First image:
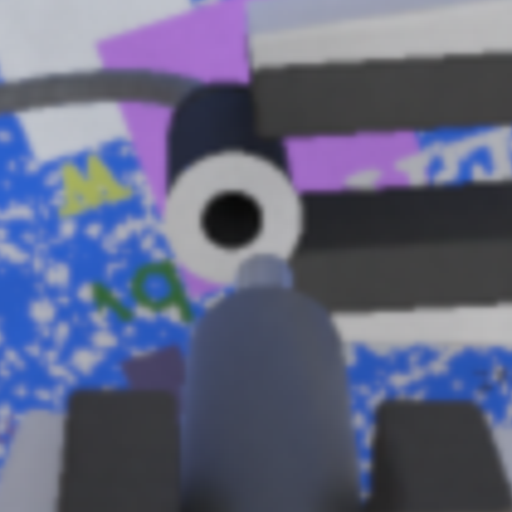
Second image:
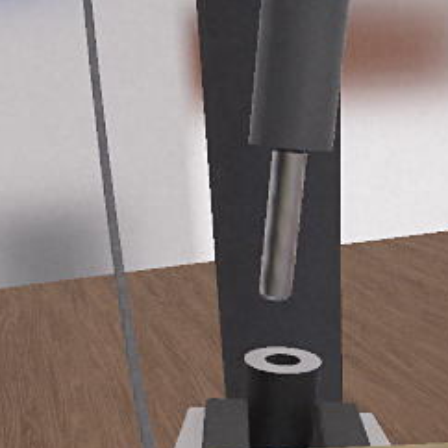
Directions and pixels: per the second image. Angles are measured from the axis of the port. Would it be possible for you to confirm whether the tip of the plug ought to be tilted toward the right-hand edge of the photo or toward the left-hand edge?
It ought to be tilted toward the right-hand edge.
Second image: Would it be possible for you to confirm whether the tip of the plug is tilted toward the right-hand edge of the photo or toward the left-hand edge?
It is tilted toward the left-hand edge.
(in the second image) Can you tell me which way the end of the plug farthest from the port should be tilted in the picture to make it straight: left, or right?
Left
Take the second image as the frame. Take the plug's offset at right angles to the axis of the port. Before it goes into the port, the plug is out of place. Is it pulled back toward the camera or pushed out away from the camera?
Pulled back
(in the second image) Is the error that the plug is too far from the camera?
No
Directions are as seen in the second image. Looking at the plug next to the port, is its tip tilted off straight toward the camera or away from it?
Its tip is tilted off toward the camera.
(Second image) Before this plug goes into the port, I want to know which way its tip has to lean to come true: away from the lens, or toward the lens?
Away from the lens
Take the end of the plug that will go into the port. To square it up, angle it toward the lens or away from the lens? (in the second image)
Away from the lens
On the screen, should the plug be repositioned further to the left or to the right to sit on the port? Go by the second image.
It should be repositioned further to the right.
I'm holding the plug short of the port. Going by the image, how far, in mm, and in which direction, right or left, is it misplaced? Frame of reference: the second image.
1 mm, left
